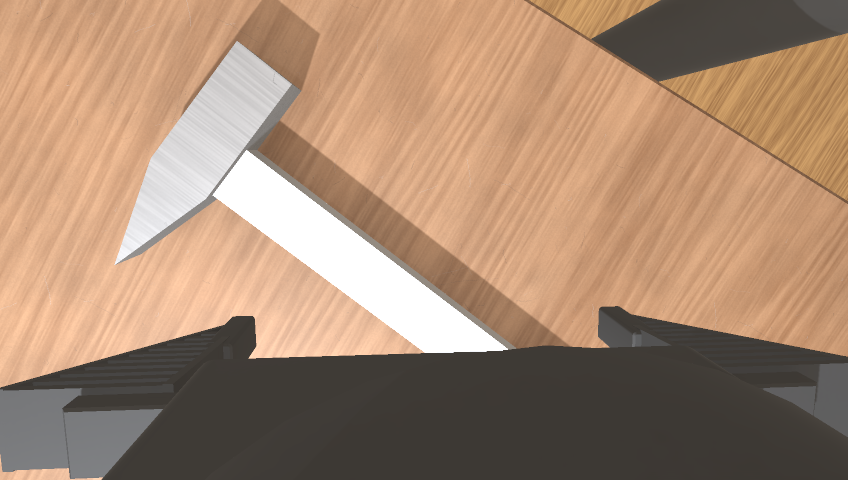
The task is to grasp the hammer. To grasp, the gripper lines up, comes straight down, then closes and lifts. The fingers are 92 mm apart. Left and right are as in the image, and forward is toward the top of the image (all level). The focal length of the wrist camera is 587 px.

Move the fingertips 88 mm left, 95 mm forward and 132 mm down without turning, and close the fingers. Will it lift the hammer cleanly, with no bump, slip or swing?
No

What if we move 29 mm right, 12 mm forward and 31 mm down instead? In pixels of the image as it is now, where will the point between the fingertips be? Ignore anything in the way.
(514, 261)

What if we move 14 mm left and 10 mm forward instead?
(376, 292)

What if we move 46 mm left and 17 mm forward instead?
(254, 265)

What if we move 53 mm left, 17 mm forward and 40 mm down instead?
(259, 243)

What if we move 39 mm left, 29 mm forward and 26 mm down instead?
(294, 210)

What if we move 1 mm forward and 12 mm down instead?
(426, 311)
